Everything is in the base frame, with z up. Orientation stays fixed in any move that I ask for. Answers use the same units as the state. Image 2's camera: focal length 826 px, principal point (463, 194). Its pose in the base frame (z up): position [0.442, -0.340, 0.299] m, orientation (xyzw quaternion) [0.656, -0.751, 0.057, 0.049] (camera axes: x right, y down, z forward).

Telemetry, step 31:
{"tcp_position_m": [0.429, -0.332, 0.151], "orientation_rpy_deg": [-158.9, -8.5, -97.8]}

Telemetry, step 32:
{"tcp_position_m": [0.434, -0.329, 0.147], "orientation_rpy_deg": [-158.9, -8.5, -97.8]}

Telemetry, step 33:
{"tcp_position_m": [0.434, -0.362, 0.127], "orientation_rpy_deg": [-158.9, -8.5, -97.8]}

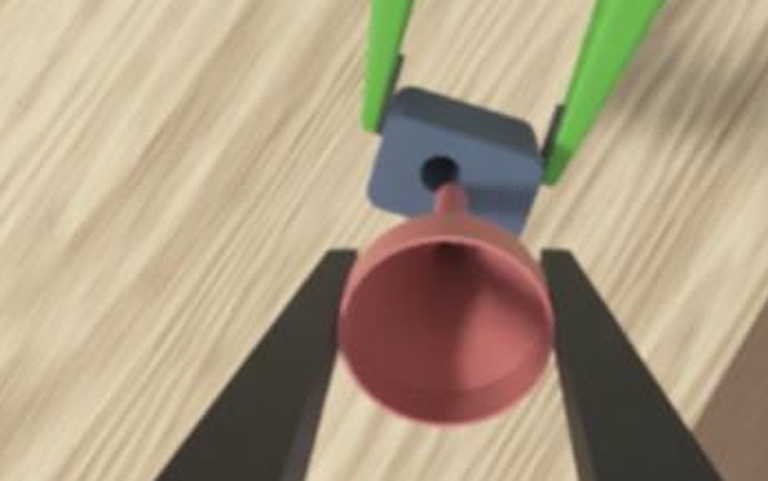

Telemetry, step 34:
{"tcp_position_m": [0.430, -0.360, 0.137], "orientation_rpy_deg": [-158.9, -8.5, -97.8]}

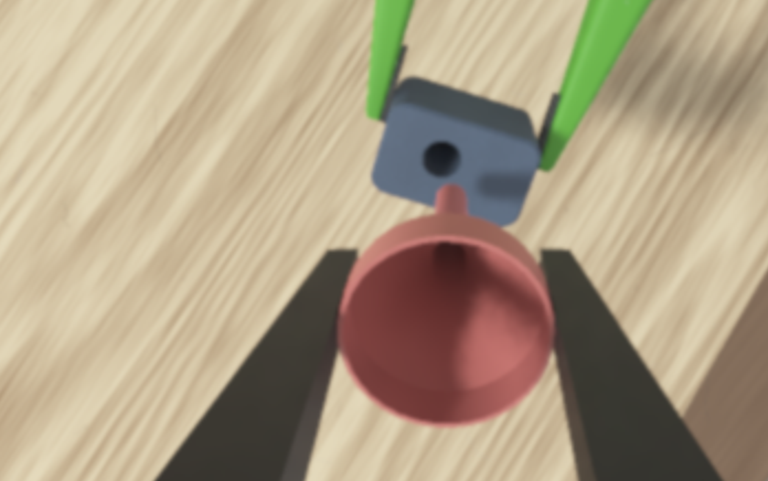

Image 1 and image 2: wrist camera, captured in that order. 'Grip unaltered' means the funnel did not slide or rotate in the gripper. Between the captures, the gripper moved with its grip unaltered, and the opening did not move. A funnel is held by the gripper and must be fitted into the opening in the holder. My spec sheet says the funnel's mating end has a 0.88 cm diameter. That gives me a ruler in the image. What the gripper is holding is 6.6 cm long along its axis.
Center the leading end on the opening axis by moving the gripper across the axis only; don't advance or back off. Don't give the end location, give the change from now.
[0.006, 0.002, 0.002]
